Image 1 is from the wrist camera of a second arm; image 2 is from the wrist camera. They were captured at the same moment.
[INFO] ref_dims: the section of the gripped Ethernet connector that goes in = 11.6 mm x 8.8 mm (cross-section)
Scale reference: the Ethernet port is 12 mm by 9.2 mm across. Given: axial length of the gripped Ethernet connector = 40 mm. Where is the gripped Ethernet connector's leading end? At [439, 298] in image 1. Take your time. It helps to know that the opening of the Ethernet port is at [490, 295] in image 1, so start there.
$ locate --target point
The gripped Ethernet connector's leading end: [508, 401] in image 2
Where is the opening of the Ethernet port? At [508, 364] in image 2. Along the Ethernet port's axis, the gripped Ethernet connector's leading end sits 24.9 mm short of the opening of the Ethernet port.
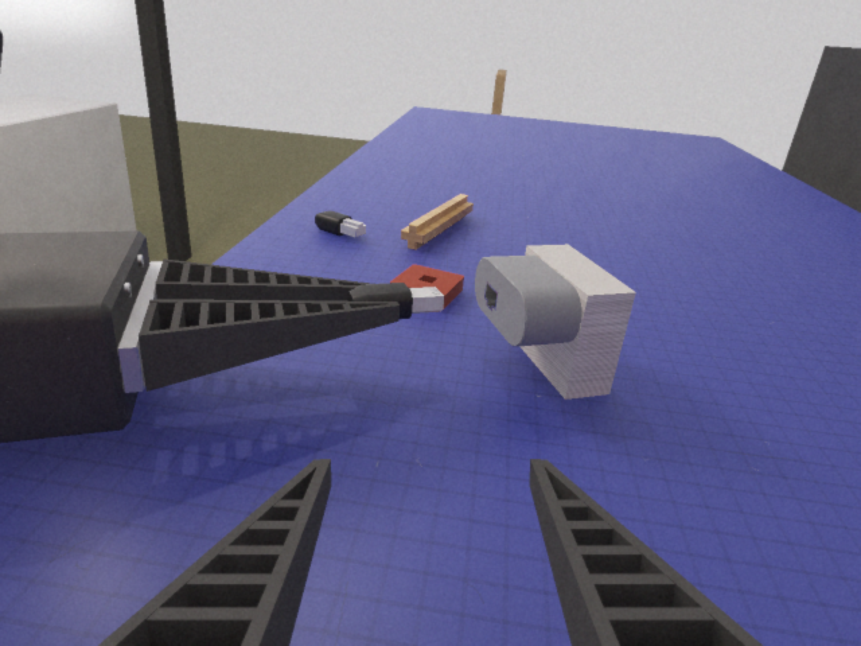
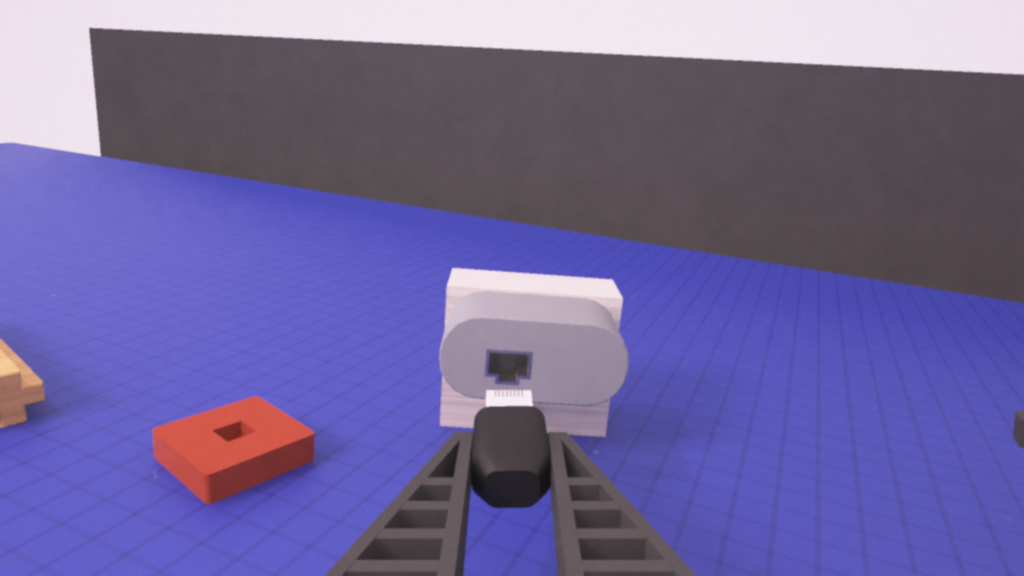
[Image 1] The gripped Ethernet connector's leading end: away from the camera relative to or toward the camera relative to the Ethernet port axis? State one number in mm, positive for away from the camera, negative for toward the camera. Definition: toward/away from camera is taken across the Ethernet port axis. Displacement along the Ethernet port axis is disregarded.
-0.1

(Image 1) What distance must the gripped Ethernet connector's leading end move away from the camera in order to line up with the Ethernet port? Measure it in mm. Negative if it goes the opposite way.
0.1

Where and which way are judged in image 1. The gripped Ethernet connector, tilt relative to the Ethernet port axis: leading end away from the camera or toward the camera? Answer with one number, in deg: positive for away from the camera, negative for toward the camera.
1

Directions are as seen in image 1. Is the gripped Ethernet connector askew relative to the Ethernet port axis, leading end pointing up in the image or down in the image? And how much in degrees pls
0 deg

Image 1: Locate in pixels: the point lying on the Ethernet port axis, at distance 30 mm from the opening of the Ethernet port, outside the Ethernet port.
[428, 298]

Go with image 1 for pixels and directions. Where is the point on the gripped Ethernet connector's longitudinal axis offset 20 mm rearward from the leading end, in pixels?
[396, 301]

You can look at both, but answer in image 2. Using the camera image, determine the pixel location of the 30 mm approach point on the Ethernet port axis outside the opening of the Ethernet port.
[508, 410]

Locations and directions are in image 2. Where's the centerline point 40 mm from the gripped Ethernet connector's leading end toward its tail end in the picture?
[511, 489]

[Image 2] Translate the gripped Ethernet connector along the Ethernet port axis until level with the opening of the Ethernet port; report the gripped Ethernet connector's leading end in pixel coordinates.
[508, 364]

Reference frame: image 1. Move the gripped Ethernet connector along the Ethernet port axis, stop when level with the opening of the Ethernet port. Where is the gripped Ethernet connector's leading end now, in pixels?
[491, 295]
